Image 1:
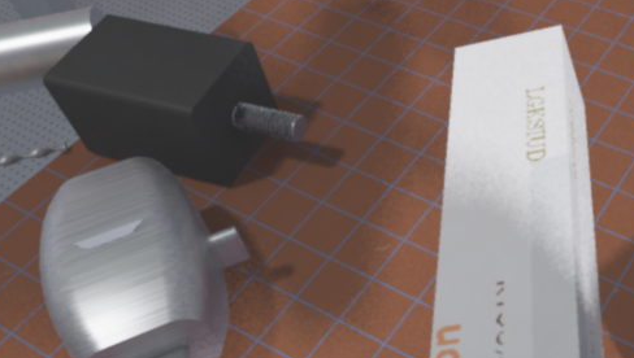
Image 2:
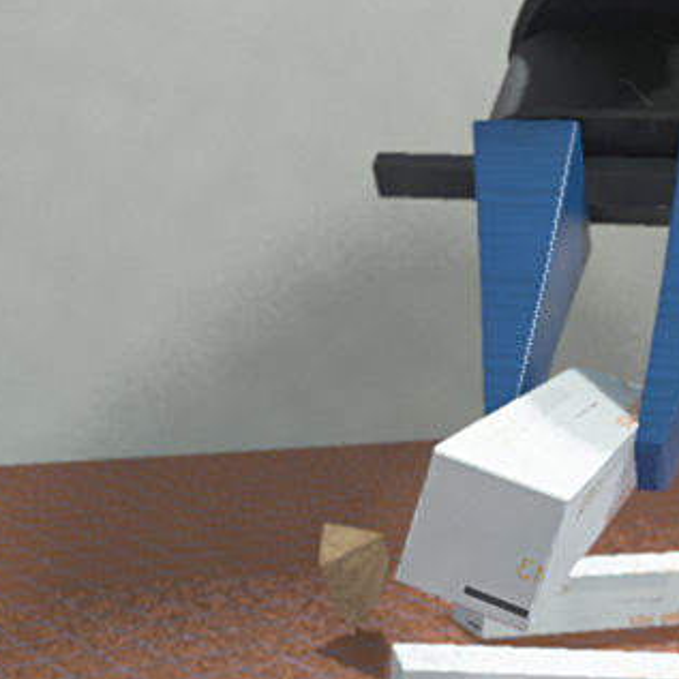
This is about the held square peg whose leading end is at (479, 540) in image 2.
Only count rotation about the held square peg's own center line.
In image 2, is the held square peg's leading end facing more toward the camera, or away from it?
toward
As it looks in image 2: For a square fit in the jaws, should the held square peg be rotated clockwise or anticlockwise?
anticlockwise
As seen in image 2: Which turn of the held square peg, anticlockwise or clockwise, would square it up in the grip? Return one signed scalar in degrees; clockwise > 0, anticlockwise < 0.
-15
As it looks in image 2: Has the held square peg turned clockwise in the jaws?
yes
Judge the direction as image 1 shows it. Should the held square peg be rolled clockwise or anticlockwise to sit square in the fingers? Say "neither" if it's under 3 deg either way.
clockwise
